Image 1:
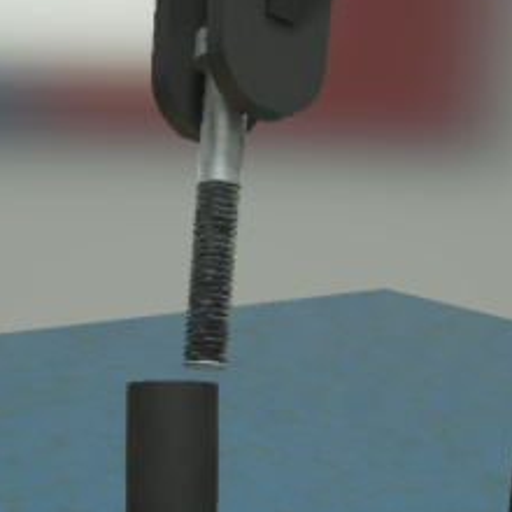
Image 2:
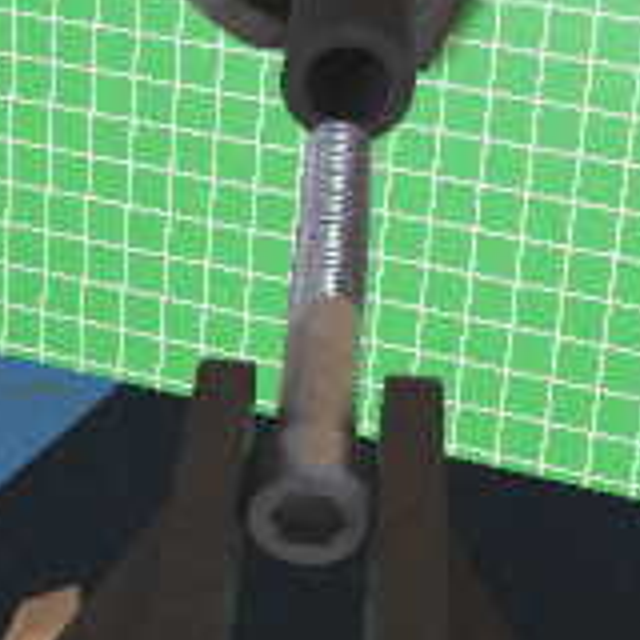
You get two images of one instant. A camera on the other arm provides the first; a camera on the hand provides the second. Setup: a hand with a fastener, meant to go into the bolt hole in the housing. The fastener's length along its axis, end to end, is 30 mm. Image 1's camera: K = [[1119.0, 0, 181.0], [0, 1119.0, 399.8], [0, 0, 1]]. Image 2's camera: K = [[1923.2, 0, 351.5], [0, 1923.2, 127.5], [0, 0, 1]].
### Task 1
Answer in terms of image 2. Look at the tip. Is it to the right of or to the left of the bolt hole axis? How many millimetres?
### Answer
left, 0.1 mm
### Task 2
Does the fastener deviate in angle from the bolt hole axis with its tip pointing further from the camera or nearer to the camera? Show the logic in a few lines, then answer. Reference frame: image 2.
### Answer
If it were straight, the fastener would be seen about 28° from end-on
It's seen about 33° from end-on
Its rear end leans 33 - 28 = 5° further from the camera, so its tip points nearer to the camera
So: nearer
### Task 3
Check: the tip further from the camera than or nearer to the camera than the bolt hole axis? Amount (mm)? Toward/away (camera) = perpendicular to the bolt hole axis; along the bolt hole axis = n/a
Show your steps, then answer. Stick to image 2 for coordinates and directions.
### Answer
Image 2: tip at (340, 147), bolt hole at (347, 84)
Image 1: tip at (204, 367), bolt hole at (172, 384)
Let g be the gap along the axis, d the offset away from image 2's camera, and s the offset to the right in image 2
s ≈ -0.1 mm
In image 2 it looks 3.6 mm out along the axis: 0.44 g + 0.9 d = 3.6
In image 1 it looks 1.5 mm out along the axis: 1.0 g - 0.05 d - 0.07 s = 1.5
Solving: g = 1.7 mm, d = 3.2 mm
So: further, 3.2 mm
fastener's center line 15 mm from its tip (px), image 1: (217, 199)
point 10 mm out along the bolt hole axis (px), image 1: (173, 267)
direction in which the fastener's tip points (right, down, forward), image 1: [-0.08, 0.99, -0.12]
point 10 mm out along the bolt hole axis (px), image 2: (340, 168)
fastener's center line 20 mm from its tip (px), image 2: (320, 371)
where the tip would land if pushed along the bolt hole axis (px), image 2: (341, 134)
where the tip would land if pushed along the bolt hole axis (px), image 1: (204, 386)
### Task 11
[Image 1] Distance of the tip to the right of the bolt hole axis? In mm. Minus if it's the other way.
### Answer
2.7
